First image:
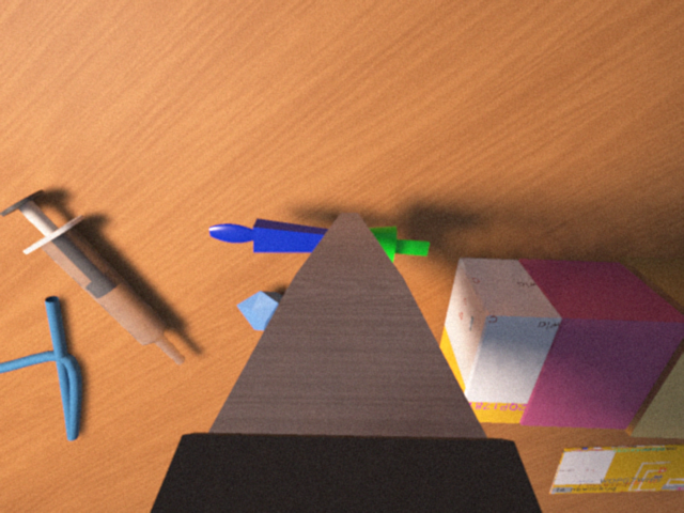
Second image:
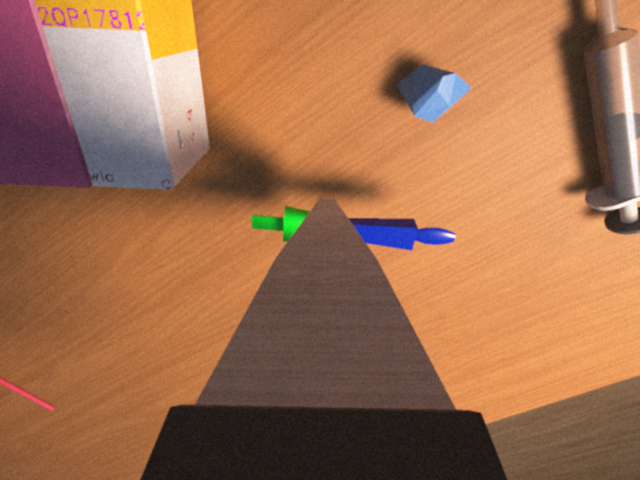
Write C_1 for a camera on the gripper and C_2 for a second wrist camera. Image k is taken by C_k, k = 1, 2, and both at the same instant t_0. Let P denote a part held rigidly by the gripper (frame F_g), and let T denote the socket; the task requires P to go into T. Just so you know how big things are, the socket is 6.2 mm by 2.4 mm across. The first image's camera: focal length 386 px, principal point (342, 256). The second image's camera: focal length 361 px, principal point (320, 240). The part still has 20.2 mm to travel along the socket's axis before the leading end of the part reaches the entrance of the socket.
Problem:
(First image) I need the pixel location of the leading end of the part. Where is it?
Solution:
(428, 248)

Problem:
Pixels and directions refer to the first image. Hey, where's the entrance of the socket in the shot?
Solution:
(471, 323)

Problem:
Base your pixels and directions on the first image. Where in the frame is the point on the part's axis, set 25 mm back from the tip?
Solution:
(355, 242)

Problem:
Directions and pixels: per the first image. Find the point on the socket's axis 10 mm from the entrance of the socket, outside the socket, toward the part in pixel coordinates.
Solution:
(444, 322)

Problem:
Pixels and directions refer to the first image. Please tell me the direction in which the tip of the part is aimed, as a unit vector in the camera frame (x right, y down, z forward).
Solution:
[1.00, 0.07, 0.03]

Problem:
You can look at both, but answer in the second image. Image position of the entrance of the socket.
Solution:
(180, 139)

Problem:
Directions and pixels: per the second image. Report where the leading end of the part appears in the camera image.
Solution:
(252, 221)

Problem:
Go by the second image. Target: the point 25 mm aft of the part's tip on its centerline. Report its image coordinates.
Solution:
(320, 226)

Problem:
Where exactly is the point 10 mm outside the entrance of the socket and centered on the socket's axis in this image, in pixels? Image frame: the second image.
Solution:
(212, 141)

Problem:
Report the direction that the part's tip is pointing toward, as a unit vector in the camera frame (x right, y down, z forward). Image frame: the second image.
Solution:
[-1.00, -0.08, -0.02]

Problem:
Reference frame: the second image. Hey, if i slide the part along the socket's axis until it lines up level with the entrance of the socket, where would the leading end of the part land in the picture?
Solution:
(196, 218)

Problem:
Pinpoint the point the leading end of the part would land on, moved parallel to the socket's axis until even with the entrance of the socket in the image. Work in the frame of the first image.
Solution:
(486, 250)

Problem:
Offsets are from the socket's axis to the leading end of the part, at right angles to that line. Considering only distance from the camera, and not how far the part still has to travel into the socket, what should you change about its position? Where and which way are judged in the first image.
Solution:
Move it farther from the camera

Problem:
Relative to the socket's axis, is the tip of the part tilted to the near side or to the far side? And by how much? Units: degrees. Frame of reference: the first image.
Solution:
1.3° to the far side

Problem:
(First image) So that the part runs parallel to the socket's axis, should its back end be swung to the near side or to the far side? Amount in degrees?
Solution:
1.3° to the far side

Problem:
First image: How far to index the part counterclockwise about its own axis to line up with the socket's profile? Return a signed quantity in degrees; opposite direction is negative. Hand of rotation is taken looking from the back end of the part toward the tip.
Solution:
0.1

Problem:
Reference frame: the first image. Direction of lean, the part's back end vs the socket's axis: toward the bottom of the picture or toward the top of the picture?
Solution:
Up

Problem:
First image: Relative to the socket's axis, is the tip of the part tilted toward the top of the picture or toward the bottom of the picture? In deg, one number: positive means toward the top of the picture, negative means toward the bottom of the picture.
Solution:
-1.9
